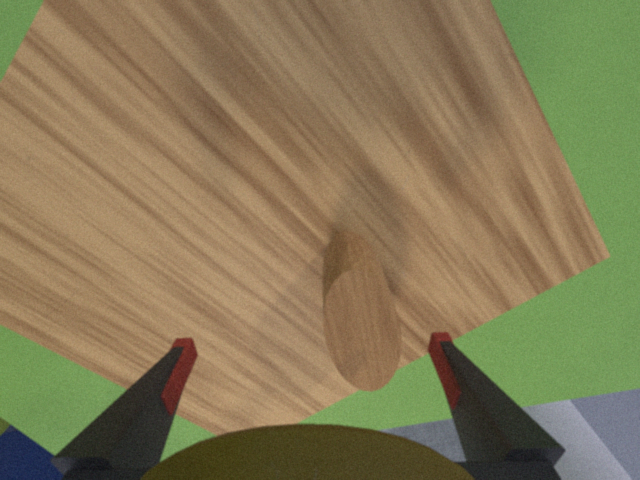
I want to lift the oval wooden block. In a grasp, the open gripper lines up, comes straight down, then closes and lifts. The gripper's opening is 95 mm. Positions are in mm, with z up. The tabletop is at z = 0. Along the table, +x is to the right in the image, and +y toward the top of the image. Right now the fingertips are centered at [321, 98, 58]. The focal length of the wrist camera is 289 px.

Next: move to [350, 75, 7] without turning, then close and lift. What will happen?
It's held firmly, and lifts cleanly.
